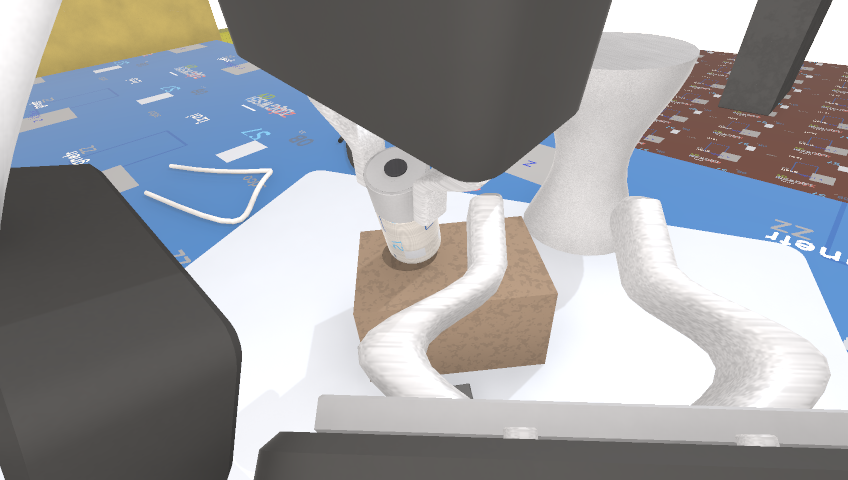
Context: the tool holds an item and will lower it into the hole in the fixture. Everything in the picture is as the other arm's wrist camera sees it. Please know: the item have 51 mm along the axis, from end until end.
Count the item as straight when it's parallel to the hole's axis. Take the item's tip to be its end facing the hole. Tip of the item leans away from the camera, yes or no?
Yes

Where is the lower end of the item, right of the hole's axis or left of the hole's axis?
Right

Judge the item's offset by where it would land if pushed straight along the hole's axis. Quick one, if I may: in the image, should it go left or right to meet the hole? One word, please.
left

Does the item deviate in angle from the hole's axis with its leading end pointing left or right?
Right
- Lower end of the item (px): (414, 241)
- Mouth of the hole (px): (409, 252)
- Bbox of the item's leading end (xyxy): [388, 219, 441, 263]
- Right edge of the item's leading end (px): (440, 236)
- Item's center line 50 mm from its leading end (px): (395, 168)
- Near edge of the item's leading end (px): (417, 263)
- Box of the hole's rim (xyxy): [382, 235, 437, 271]
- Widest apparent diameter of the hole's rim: 55 px
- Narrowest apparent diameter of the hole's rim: 35 px
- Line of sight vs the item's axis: 35.0°
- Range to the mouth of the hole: 20.5 cm
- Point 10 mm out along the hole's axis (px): (407, 236)
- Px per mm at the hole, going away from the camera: 1.2
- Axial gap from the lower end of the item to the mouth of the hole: 9 mm
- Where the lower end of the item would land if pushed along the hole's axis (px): (415, 255)
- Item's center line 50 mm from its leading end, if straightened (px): (404, 145)
